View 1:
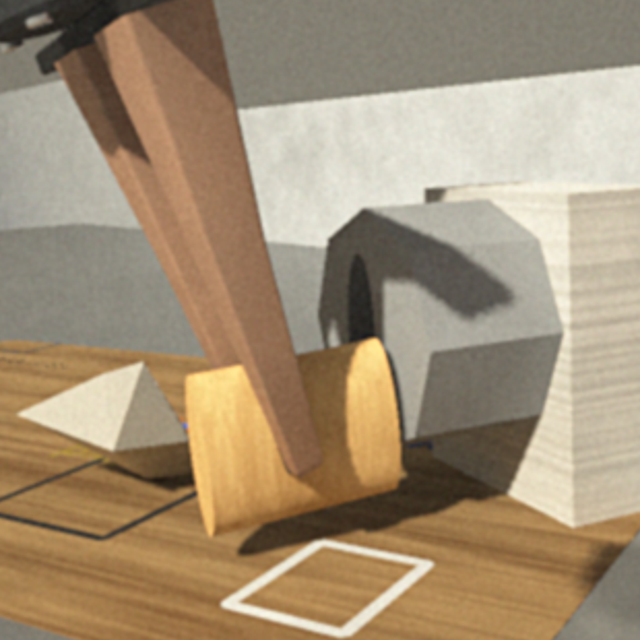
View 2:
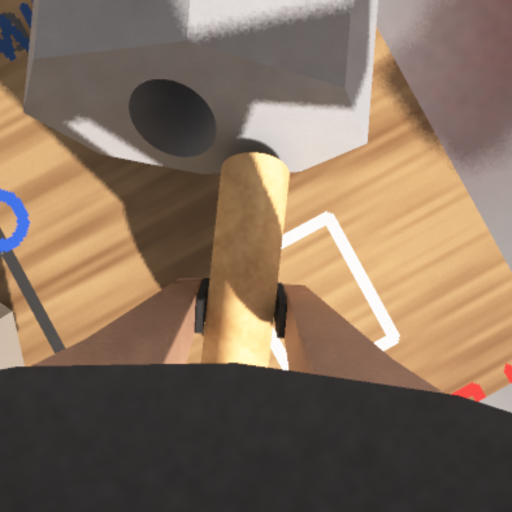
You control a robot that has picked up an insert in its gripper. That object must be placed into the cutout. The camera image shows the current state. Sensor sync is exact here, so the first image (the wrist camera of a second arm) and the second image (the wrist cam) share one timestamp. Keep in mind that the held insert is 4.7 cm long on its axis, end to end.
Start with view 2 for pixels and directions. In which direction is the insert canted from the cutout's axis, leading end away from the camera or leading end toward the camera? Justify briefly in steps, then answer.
If it were straight, the insert would be seen about 75° from end-on
It's seen about 78° from end-on
Its back end leans 78 - 75 = 3° away from the camera, so its leading end points toward the camera
Final answer: Toward

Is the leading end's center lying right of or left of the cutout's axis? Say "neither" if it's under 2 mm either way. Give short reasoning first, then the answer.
Leading end at [255, 174], cutout at [174, 125]
Gap along the axis ≈ 2.5 mm
Pushed straight in, it lands at [256, 162]
Its miss has a component of 83.8 px right
Scale that way ≈ 4.99 px/mm
Offset = 83.8 / 4.99 = 16.8 mm
Final answer: Right

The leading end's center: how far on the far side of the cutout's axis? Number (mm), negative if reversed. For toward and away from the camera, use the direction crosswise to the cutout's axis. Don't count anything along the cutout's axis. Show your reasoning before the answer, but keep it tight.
View 2: leading end at [255, 174], cutout at [174, 125]
View 1: leading end at [384, 414], cutout at [361, 328]
Let g be the gap along the axis, d the offset away from view 2's camera, and s the offset to the right in view 2
s ≈ 16.8 mm
In view 2 it looks 8.0 mm out along the axis: 0.94 g + 0.33 d - 0.03 s = 8.0
In view 1 it looks 21.8 mm across the axis (down is positive): 0.97 d + 0.22 s = 21.8
Solving: g = 2.5 mm, d = 18.7 mm
Final answer: 18.7

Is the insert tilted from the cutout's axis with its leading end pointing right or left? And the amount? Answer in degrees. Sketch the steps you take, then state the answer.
Leading end at [255, 174]
30 mm back along its center line: [240, 311]
If it were straight, that would be at [243, 311]
The difference has a component of 3.0 px left
At about 4.58 px/mm, that's 3.0 / 4.58 = 0.7 mm
Its back end leans asin(0.7 / 30) = 1° that way, so its leading end points right
Final answer: Right, 1°
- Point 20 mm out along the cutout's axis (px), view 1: [290, 337]
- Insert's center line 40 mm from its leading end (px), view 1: [230, 449]
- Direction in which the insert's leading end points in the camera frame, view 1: [0.91, -0.15, 0.38]
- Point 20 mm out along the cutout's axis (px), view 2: [165, 233]
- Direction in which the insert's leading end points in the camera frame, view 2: [0.11, -0.99, -0.03]
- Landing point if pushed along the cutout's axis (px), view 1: [393, 412]
